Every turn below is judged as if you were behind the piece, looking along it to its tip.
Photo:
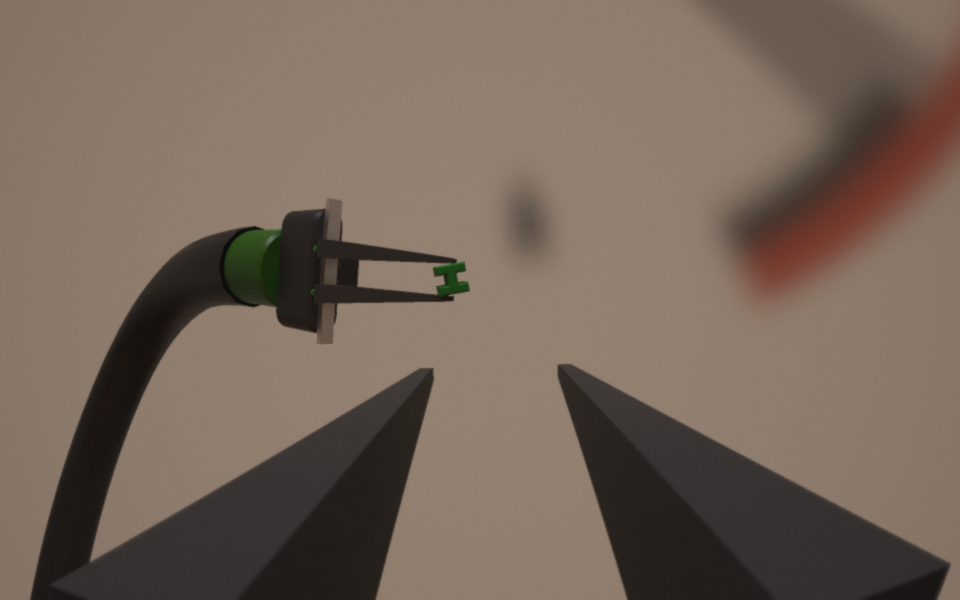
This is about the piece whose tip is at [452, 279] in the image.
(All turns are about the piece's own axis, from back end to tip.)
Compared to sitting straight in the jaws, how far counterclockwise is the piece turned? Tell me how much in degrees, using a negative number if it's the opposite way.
-15
